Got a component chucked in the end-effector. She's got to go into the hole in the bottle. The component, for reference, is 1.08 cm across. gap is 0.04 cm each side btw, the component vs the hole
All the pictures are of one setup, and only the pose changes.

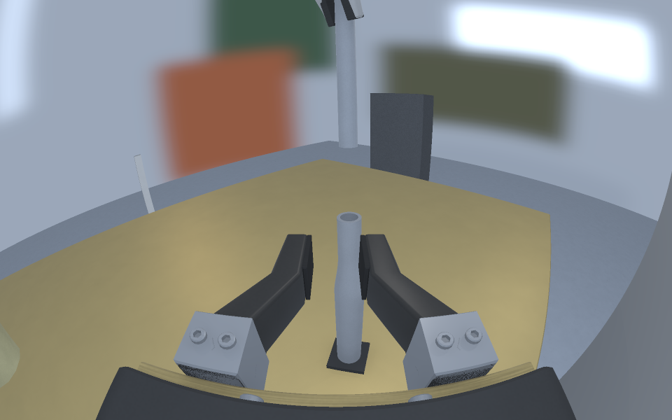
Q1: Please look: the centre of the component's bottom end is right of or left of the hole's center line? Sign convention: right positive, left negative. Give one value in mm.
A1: 0.0
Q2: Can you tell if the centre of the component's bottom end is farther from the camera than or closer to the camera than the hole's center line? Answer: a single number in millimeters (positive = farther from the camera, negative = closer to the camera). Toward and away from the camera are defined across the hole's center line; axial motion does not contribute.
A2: 0.0
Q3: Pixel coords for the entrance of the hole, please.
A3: (349, 217)
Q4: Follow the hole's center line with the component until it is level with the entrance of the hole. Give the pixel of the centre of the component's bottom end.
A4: (349, 217)

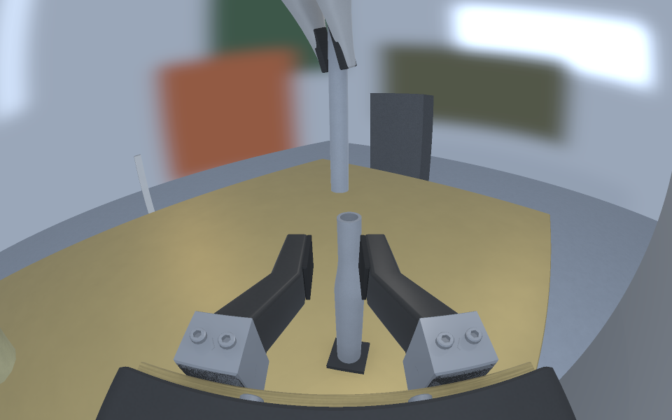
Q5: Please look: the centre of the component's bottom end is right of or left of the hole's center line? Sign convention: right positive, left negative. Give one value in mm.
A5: -5.6
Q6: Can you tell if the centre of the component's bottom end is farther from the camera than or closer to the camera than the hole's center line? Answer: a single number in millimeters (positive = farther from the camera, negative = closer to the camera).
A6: 4.1
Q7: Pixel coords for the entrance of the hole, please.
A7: (349, 217)
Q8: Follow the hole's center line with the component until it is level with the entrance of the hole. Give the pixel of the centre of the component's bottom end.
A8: (340, 214)

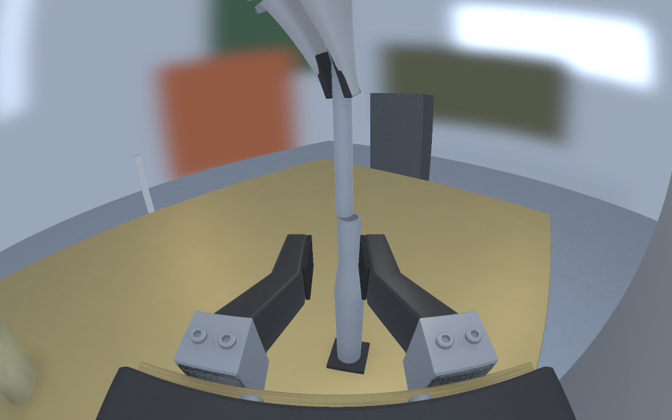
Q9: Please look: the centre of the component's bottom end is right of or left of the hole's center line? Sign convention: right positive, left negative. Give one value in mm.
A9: -2.9
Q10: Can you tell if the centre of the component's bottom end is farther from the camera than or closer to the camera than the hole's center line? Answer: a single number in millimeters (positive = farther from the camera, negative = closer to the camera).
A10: 1.8
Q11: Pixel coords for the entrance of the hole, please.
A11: (349, 217)
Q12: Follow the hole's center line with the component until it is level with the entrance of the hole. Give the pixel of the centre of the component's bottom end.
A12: (344, 215)

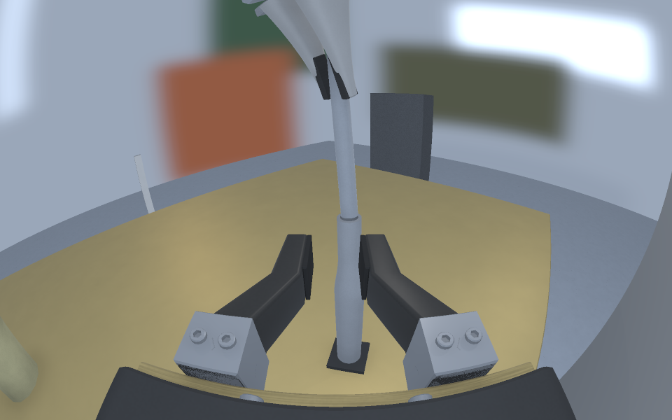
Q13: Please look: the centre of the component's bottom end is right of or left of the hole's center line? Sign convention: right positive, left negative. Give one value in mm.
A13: 0.2
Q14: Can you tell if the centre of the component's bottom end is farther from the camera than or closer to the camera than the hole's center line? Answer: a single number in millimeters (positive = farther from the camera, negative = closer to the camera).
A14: 0.2
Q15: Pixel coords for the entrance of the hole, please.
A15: (349, 217)
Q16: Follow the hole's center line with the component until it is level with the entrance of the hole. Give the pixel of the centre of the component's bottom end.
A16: (349, 216)

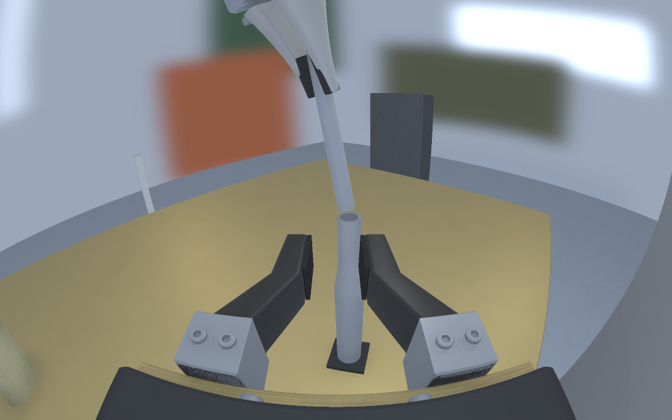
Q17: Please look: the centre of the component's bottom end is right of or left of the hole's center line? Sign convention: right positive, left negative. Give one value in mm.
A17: -1.6
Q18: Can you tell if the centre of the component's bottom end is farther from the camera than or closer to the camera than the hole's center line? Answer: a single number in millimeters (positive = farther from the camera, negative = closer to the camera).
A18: 2.0
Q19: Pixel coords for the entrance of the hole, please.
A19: (349, 217)
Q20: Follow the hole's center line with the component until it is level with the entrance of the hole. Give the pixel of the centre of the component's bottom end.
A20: (346, 215)

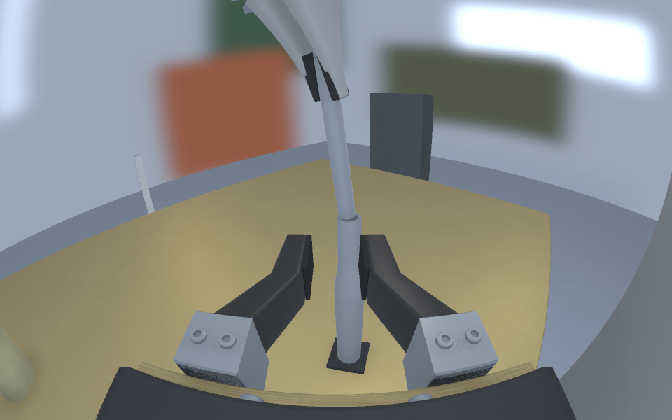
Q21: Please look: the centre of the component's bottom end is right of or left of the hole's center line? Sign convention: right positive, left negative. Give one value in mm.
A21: -1.2
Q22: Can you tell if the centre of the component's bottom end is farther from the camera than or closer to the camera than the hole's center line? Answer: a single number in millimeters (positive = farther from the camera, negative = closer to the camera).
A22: 1.3
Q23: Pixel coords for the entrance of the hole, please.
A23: (349, 217)
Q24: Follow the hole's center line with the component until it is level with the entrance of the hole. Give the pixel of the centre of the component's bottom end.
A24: (347, 216)

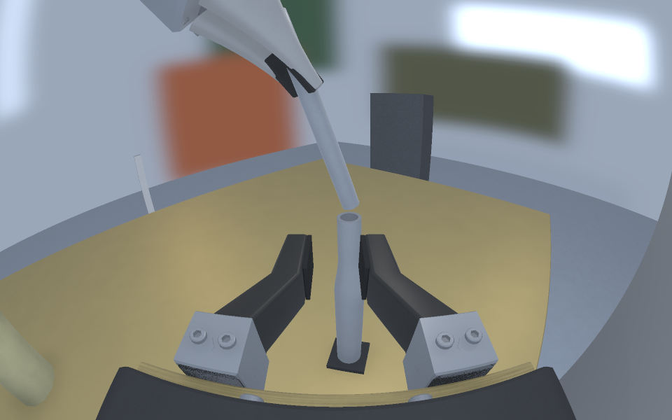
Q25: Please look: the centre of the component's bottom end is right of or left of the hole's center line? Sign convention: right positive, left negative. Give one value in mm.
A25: 1.1
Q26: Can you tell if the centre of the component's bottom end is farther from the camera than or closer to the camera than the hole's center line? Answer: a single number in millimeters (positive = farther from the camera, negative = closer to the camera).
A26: -0.9
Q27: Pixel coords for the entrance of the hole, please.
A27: (349, 217)
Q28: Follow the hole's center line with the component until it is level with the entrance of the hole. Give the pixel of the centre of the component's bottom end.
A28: (350, 217)

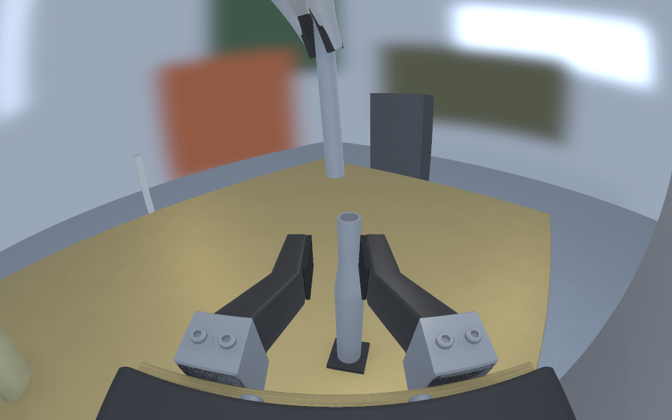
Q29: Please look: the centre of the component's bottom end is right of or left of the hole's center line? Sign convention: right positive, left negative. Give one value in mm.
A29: -7.8
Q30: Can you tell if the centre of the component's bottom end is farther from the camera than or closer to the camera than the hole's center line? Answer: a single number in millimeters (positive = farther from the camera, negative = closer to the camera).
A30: 2.5
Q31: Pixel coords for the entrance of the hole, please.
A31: (349, 217)
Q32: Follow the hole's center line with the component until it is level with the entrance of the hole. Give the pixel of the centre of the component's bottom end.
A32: (336, 215)
